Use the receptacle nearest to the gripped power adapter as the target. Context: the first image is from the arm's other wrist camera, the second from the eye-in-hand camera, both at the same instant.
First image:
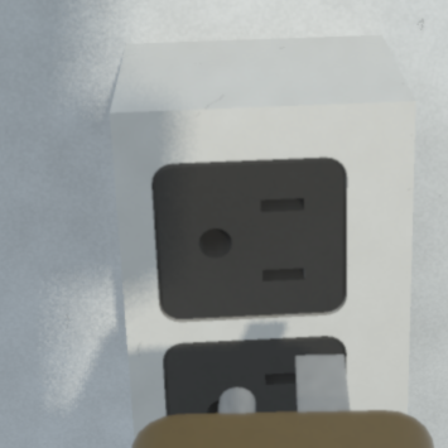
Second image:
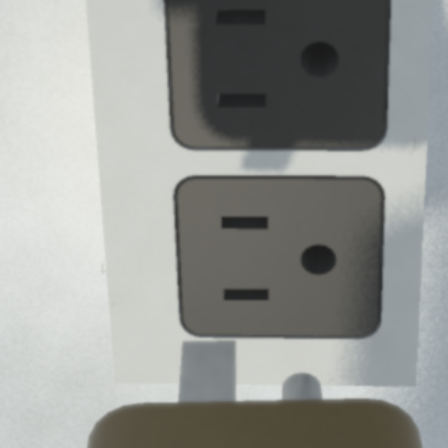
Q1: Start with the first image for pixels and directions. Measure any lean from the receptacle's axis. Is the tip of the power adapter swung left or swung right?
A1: It's swung right.
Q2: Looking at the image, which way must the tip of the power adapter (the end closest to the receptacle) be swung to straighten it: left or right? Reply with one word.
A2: left
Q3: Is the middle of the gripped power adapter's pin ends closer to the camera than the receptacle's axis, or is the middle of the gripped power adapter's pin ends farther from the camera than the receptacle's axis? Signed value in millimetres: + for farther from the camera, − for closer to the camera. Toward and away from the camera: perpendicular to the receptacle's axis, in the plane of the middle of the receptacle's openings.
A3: 4.9
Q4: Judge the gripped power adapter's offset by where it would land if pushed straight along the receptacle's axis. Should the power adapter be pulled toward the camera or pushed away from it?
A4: pulled
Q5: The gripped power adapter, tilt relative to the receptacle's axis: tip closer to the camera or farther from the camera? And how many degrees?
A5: closer, 1.4°
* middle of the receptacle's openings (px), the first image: [251, 241]
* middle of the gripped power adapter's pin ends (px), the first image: [281, 399]
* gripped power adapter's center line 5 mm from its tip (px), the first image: [281, 423]
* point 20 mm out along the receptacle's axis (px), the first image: [256, 306]
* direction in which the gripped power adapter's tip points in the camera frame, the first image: [-0.01, -0.37, 0.93]
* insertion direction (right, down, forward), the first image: [-0.06, -0.34, 0.94]
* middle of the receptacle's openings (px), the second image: [279, 259]
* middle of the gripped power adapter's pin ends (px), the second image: [252, 387]
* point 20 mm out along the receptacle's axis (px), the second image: [276, 340]
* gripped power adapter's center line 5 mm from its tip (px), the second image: [253, 413]
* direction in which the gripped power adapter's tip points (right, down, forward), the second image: [-0.01, -0.37, 0.93]
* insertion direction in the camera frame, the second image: [0.04, -0.39, 0.92]
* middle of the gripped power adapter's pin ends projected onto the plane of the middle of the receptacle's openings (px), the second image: [262, 232]
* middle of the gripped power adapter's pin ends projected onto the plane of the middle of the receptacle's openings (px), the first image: [267, 266]
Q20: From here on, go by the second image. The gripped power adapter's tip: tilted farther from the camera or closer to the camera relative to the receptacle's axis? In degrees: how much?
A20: farther, 1.7°
